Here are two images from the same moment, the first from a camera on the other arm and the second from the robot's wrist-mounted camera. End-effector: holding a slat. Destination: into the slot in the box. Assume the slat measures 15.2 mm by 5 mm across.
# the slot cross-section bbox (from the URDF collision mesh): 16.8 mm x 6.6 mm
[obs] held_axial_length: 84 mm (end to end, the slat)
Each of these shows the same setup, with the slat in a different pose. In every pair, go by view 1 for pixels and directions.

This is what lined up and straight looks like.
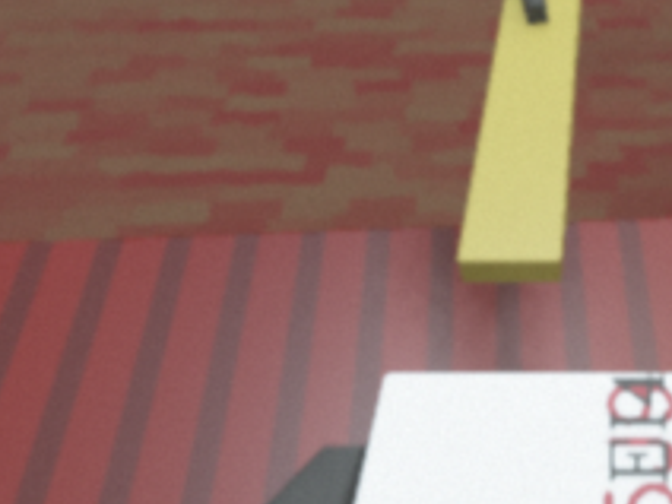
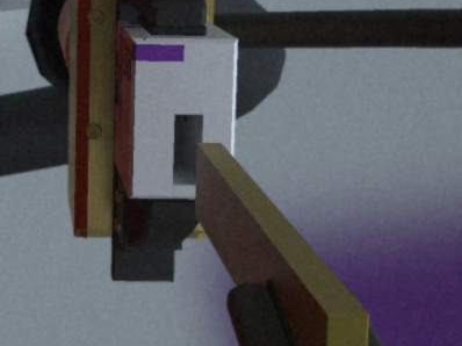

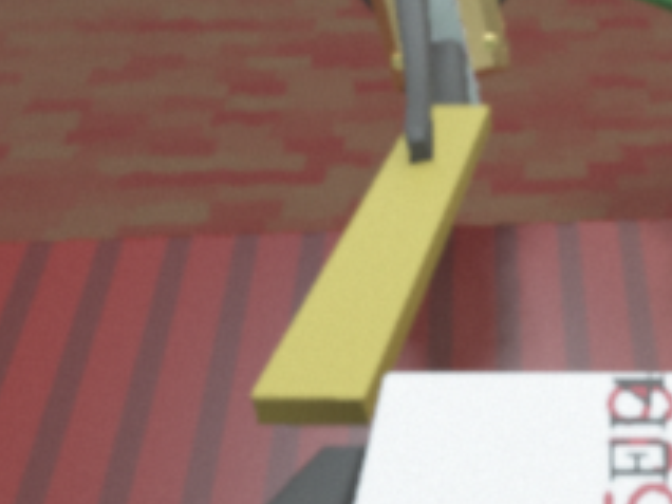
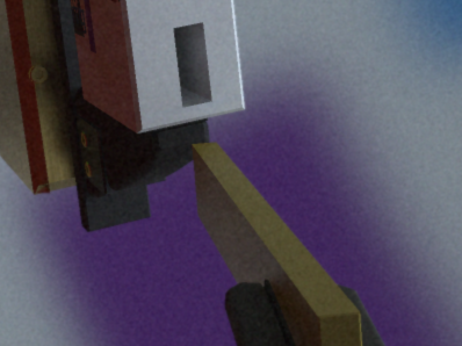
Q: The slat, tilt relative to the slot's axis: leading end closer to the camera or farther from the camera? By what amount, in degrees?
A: 13° closer

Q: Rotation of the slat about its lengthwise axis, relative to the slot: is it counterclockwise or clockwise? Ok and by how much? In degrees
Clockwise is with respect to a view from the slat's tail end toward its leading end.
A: 3° clockwise

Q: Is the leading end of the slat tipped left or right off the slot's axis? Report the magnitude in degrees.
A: 7° left

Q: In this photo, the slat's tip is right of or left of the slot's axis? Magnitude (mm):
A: 23.2 mm left

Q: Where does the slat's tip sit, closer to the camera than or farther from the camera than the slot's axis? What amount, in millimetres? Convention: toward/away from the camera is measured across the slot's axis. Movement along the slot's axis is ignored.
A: 6.3 mm farther

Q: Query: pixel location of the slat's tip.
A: (309, 412)

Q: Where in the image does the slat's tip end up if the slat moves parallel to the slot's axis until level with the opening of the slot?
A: (307, 419)

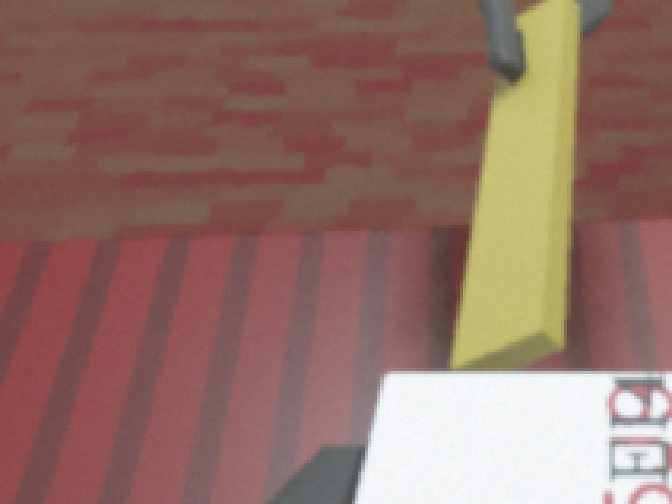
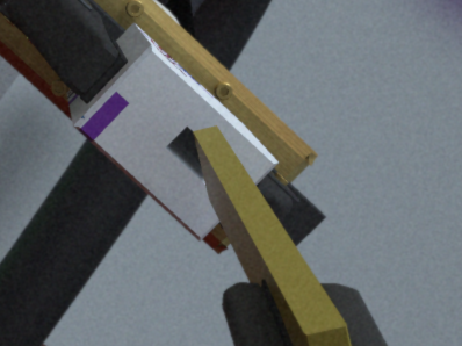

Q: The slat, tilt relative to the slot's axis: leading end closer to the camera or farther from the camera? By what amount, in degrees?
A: 2° closer

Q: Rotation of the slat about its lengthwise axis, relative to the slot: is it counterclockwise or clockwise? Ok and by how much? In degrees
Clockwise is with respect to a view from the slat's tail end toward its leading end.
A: 33° clockwise

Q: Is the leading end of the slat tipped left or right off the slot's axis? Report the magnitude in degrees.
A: 1° right

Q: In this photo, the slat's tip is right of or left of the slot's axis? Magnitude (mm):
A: 1.0 mm right

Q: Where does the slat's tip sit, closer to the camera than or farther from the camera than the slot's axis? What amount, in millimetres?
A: 2.0 mm closer

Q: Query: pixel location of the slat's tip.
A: (506, 360)

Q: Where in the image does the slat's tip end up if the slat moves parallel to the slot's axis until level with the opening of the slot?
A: (500, 410)

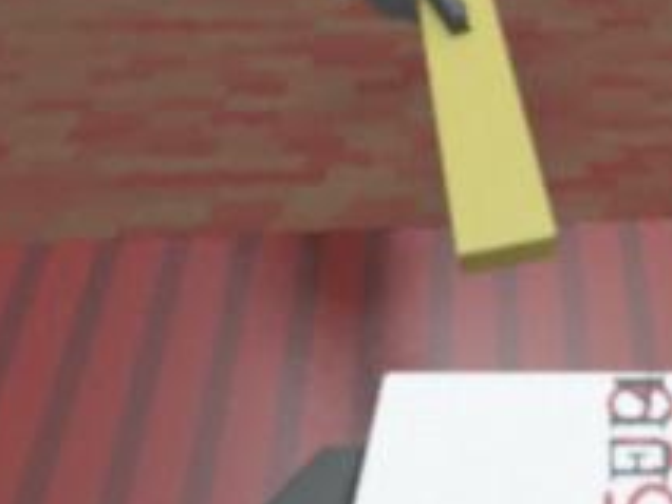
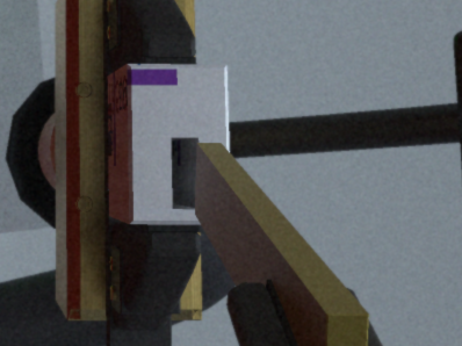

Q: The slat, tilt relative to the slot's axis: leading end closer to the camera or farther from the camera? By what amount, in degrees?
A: 5° closer

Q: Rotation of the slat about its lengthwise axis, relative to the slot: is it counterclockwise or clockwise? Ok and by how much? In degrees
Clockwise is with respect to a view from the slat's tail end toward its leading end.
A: 0°

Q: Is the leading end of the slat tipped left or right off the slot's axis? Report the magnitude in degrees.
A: 14° right

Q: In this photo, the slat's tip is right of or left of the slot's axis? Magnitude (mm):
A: 0.5 mm left

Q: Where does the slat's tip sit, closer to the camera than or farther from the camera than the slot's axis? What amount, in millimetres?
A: 1.6 mm farther

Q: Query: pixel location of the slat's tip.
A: (508, 256)

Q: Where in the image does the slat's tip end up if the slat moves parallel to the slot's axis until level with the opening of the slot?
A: (487, 425)

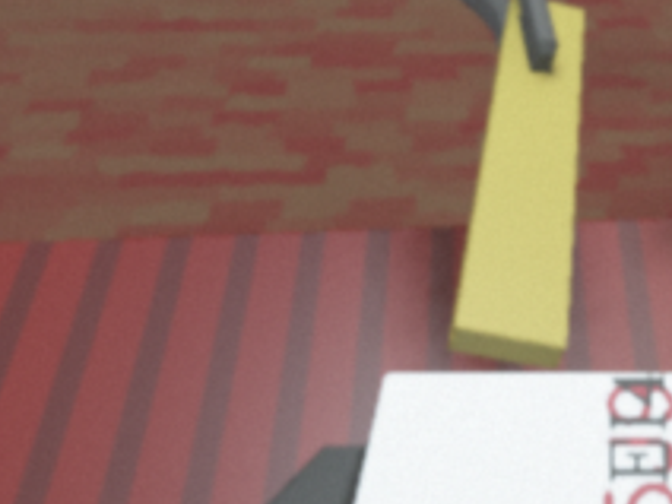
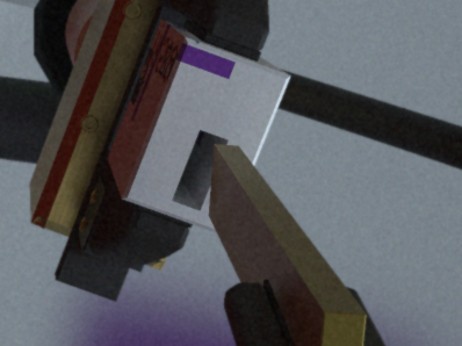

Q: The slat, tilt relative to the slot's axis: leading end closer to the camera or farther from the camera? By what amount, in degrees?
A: 3° closer

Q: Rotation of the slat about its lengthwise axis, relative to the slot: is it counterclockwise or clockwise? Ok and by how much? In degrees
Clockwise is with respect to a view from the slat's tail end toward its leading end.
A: 17° counterclockwise

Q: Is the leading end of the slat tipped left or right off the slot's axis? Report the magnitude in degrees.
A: 0°

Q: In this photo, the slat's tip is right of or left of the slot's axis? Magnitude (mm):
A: 0.9 mm right

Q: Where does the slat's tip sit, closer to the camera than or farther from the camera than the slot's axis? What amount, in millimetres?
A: 3.2 mm closer

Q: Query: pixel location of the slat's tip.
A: (506, 349)

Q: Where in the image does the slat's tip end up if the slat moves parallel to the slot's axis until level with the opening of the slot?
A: (500, 405)

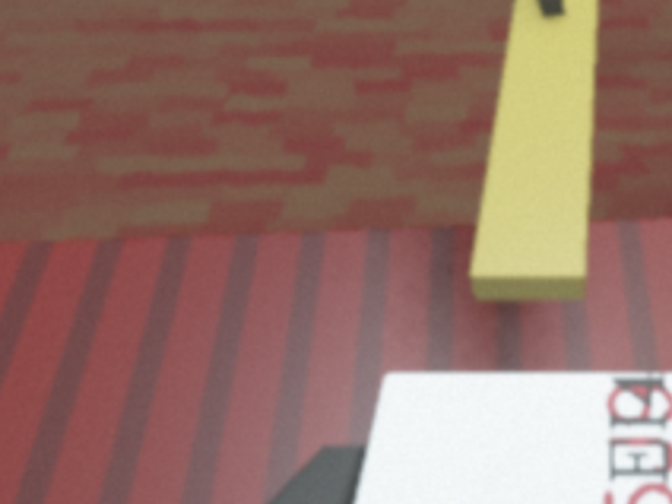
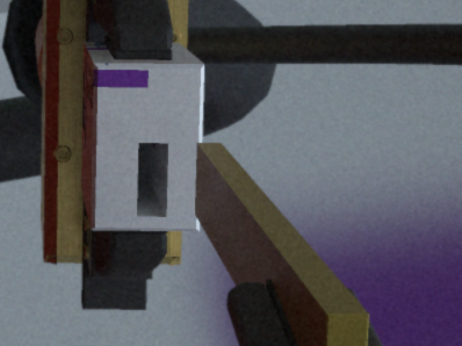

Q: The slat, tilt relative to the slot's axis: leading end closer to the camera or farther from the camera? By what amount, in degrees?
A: 0°

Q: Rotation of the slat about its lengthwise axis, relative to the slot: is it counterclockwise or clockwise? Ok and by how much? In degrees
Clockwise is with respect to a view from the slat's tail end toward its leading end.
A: 0°

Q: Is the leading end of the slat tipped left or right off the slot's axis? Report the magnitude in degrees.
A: 0°

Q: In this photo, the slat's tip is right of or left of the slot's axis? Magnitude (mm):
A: 2.8 mm right

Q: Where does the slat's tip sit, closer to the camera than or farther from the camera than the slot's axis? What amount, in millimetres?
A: 10.0 mm closer

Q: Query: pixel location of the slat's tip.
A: (528, 288)

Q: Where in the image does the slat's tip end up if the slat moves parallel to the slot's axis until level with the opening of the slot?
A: (519, 375)
